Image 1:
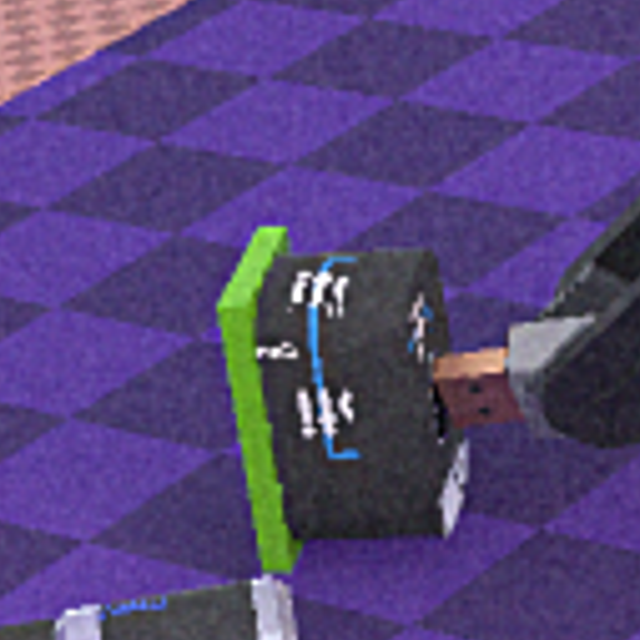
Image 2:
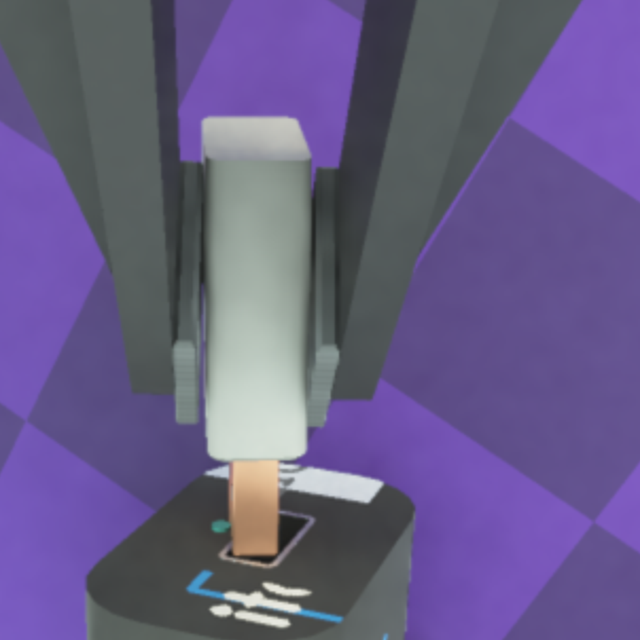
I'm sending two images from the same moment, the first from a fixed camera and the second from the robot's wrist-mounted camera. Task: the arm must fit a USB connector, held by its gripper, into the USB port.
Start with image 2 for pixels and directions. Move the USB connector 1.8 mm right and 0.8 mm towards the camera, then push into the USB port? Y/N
No. Swing the USB connector's tail end 5 degrees away from the camera, pivoting on its tip. Twist it 24 degrees clockwise, as seen from its tail end. Then make that move, and slide it straight in.
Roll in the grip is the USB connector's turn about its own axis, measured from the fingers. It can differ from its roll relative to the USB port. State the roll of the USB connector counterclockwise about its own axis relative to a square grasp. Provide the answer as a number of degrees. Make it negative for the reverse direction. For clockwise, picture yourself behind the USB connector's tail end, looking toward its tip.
3
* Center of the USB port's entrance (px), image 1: [437, 398]
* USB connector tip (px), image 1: [444, 393]
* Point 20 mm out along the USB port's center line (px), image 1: [568, 393]
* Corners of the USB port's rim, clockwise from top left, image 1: [435, 353], [446, 428], [440, 443], [428, 368]
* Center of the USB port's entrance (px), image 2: [268, 537]
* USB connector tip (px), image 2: [252, 527]
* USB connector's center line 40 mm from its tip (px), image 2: [254, 144]
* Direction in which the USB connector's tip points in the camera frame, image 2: [-0.03, 0.90, 0.44]
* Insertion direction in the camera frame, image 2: [-0.05, 0.93, 0.35]
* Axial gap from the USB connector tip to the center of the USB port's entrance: 0.7 mm
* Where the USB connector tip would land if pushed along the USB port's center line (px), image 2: [252, 533]
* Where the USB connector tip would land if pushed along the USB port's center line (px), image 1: [440, 393]
